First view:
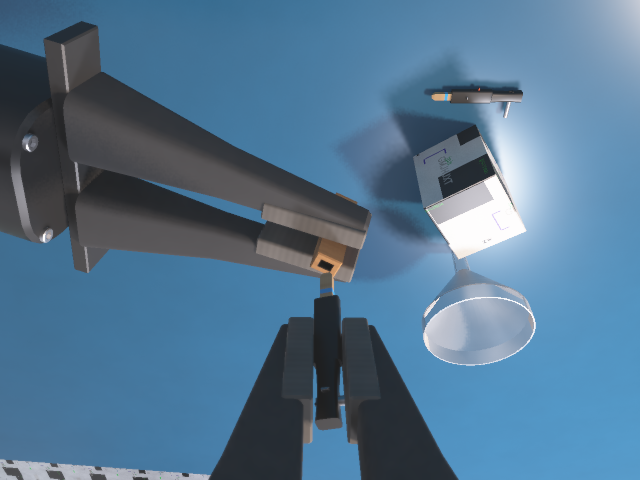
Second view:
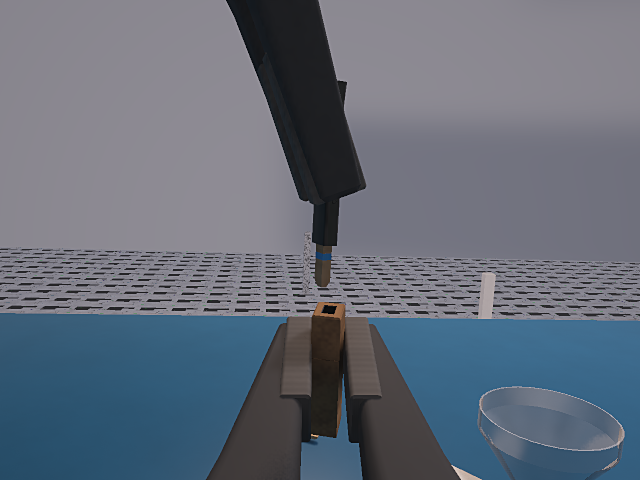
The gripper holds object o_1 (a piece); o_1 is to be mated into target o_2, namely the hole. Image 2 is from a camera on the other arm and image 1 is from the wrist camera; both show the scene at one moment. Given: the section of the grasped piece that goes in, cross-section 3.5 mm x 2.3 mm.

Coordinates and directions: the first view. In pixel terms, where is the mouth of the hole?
[325, 265]
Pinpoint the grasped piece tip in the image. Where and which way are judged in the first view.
[326, 274]
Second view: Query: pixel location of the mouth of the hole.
[329, 309]
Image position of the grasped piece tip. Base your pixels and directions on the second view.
[321, 286]
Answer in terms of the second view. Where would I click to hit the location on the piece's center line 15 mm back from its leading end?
[325, 223]
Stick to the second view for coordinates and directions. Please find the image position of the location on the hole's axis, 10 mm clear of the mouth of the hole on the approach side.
[330, 270]
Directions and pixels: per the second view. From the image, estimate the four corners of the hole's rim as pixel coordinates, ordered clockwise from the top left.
[324, 305], [336, 306], [333, 313], [321, 312]
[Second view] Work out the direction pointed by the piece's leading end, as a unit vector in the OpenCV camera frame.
[-0.05, 0.99, 0.13]
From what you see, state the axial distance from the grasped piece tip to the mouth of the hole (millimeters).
5.4 mm
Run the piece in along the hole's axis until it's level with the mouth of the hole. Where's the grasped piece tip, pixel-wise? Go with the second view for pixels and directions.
[321, 307]
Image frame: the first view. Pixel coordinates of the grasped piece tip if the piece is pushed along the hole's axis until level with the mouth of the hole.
[330, 262]
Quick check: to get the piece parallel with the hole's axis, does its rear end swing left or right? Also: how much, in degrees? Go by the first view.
Left, 12 degrees
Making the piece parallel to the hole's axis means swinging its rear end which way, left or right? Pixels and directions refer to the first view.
Left
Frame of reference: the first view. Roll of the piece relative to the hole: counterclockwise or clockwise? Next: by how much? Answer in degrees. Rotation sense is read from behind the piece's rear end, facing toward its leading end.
Counterclockwise, 38 degrees
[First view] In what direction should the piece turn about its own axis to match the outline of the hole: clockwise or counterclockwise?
Clockwise
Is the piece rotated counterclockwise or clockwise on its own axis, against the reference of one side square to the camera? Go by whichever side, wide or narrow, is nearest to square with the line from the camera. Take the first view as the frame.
Counterclockwise
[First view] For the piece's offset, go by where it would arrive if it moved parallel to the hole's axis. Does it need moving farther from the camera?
Yes.
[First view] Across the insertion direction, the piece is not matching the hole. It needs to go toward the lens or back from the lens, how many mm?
Back from the lens, 1.8 mm.
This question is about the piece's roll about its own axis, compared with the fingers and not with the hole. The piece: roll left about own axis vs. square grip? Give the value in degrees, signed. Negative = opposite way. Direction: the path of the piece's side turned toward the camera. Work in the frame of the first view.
+16
